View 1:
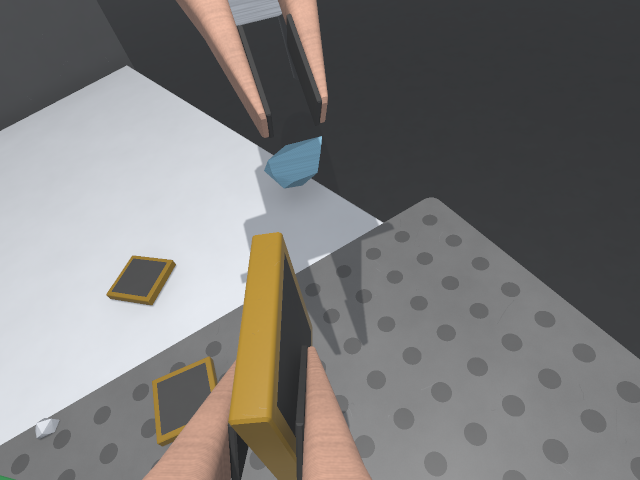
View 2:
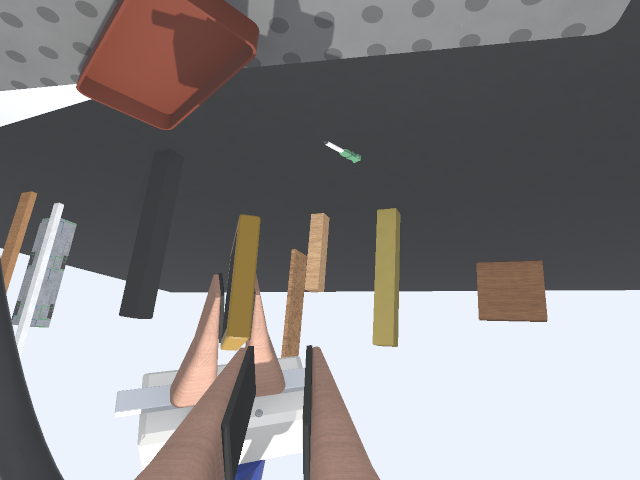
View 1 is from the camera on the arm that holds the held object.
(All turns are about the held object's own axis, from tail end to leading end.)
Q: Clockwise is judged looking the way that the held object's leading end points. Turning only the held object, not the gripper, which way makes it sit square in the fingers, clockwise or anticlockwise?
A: Clockwise
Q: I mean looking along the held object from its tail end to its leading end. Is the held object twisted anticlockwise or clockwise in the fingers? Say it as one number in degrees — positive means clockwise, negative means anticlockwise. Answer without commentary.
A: -9
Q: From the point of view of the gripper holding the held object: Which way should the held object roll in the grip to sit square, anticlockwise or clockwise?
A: Clockwise
